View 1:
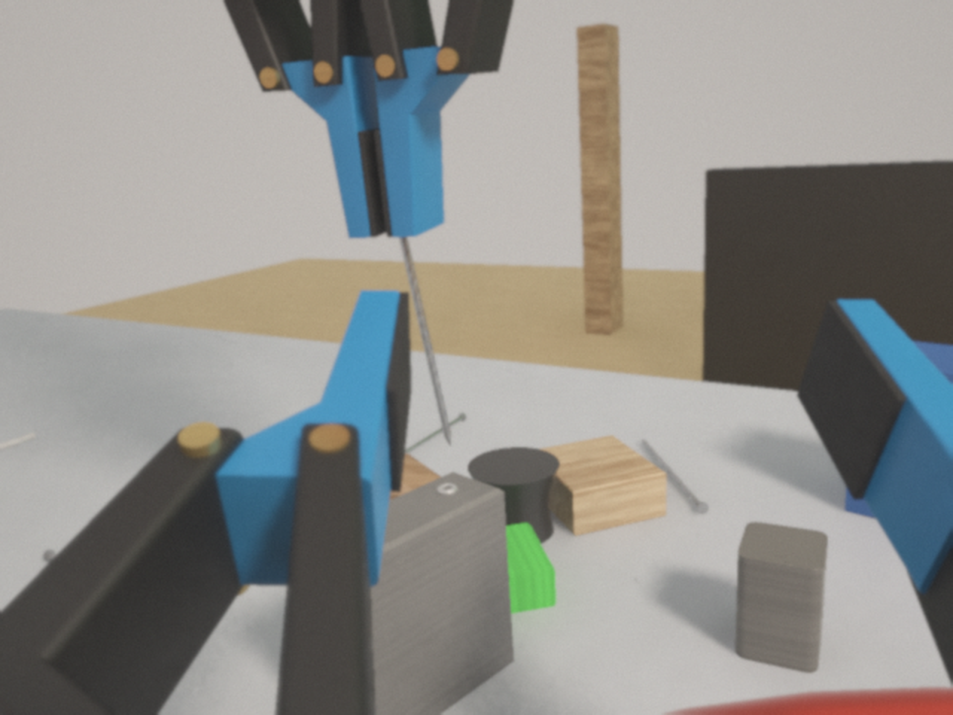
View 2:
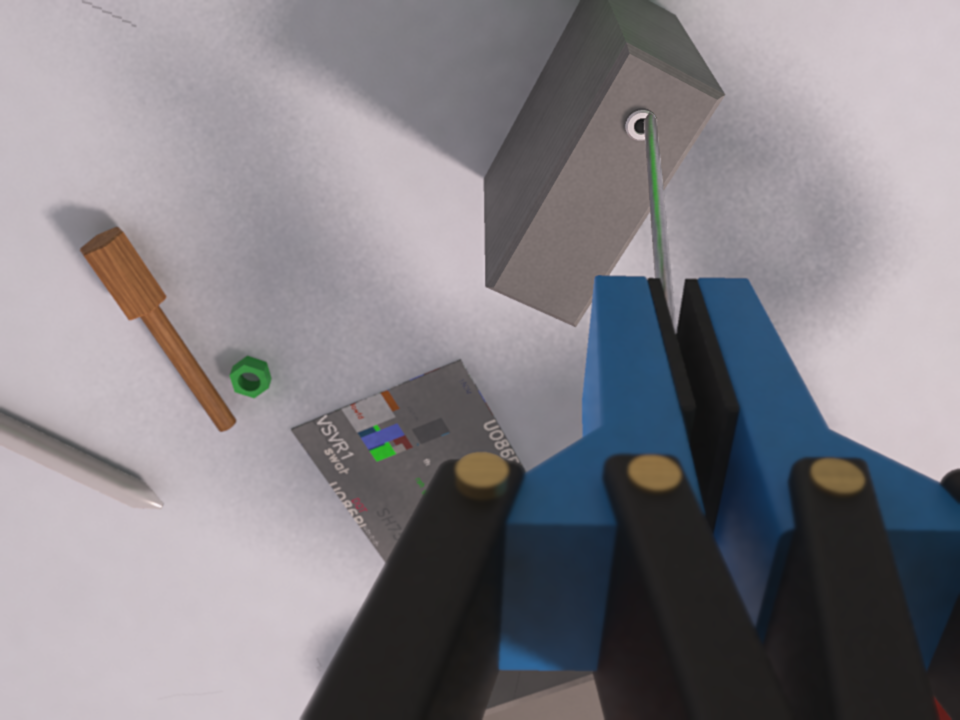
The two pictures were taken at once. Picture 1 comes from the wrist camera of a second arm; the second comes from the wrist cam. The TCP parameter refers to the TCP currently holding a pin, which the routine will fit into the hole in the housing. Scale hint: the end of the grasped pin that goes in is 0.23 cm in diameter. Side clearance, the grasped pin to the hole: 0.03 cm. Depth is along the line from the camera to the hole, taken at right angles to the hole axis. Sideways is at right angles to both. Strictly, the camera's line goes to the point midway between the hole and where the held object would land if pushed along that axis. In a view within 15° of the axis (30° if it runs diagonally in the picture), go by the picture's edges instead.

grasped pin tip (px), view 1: (450,445)
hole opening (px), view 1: (447,487)
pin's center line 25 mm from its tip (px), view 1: (432,366)
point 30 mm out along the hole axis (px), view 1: (438,386)
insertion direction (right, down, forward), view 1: [0.07, 0.96, 0.27]
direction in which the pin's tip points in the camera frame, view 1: [0.19, 0.92, 0.34]
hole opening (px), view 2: (641,126)
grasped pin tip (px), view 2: (649,113)
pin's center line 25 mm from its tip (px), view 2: (655,185)
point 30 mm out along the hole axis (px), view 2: (667,192)
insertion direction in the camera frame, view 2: [0.00, -0.53, 0.85]
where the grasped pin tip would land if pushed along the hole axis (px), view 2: (641,94)
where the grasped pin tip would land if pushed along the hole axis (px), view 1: (452,478)

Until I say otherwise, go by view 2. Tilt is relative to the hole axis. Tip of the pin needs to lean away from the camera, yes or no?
Yes

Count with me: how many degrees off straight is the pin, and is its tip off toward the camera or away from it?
4 degrees, toward the camera.

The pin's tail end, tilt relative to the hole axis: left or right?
left

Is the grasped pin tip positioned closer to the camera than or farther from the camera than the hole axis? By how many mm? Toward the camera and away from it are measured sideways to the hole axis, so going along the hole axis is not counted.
6 mm closer

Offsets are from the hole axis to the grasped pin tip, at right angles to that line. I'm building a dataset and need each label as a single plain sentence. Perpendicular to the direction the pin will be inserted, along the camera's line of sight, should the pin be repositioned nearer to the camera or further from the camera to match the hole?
It should be repositioned further from the camera.

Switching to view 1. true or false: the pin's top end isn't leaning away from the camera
true

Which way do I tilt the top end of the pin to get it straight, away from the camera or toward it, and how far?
Away from the camera, 4 degrees
